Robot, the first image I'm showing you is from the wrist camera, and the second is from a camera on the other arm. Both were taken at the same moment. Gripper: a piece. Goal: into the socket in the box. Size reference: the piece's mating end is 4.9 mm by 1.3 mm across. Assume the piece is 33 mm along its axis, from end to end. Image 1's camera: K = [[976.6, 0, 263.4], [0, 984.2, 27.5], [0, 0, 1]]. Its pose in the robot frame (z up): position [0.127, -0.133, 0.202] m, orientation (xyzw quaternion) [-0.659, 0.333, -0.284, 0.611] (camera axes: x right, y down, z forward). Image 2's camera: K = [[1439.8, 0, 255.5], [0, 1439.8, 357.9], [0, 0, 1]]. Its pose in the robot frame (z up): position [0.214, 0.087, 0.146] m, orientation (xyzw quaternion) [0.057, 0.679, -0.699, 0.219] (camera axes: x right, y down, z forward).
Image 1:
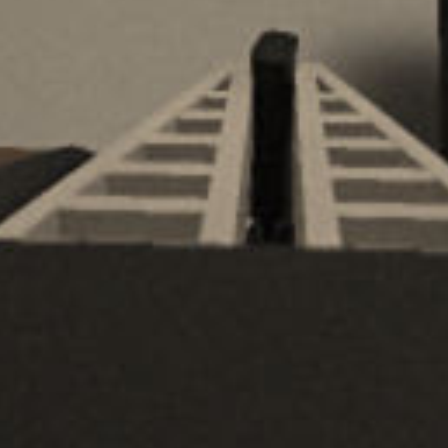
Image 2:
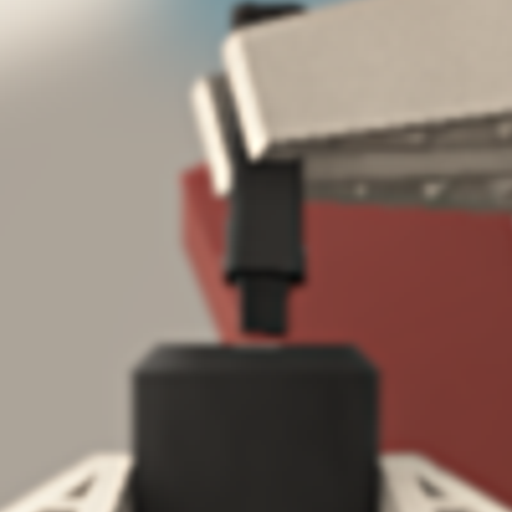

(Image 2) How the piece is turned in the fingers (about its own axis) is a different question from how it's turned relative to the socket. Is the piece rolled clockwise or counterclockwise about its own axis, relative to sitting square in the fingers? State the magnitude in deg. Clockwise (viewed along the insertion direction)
Can't tell exactly from this view: probably between 39.0° clockwise and 11.0° clockwise. I'd look again from closer, or from another side.
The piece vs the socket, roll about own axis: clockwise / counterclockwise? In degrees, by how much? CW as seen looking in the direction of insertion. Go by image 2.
Hard to tell from this view: somewhere between 6.0° clockwise and 23.0° counterclockwise. I'd look again from closer, or from another side.
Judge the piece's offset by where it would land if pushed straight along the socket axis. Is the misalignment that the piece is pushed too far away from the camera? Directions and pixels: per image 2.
No
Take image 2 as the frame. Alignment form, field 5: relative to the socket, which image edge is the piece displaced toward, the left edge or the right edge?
Left edge
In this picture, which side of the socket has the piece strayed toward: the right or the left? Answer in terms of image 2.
It has strayed toward the left.
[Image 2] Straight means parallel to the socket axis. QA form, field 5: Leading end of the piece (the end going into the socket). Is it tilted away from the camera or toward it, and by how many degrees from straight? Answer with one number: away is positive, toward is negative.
-18.0°
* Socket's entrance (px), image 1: [279, 240]
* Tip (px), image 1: [270, 231]
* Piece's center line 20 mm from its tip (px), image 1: [272, 125]
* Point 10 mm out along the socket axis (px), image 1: [261, 186]
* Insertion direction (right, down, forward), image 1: [0.27, 0.88, 0.39]
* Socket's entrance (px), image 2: [274, 343]
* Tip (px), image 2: [263, 334]
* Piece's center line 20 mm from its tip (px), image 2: [266, 138]
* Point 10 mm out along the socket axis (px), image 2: [275, 237]
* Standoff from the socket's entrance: 0.9 mm
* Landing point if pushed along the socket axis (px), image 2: [263, 343]
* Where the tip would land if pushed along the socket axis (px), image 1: [271, 235]
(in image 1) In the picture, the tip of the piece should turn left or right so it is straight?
right
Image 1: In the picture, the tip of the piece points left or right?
left
